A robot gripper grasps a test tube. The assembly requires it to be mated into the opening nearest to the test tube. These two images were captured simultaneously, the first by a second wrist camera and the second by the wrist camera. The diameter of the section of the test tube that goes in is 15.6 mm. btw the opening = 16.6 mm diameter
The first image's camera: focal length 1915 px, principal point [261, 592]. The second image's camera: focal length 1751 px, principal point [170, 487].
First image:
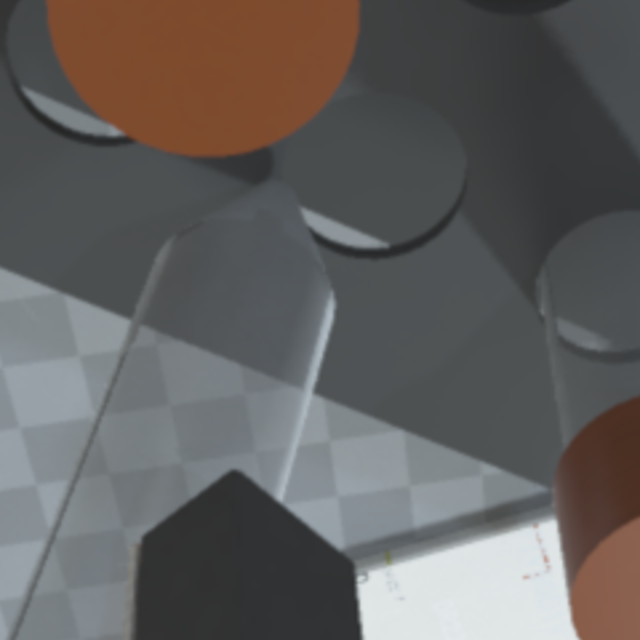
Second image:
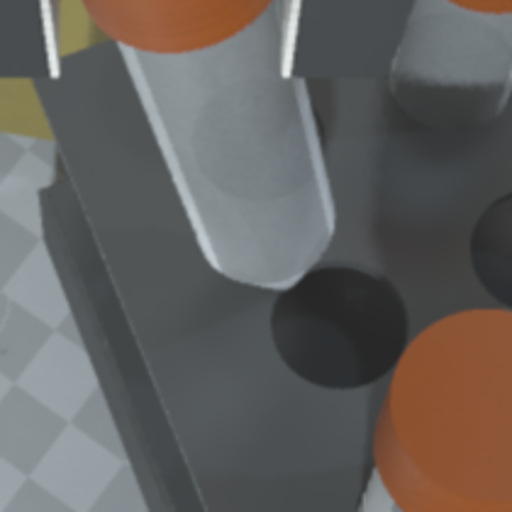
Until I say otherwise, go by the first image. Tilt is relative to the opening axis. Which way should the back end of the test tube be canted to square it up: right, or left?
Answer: It should be canted right.

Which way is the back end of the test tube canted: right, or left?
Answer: It's canted left.

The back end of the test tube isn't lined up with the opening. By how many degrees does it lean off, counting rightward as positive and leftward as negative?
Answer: -10°

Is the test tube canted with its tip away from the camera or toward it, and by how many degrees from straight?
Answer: Tip toward the camera, 5°

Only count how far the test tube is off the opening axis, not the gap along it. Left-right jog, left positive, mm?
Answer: -9 mm
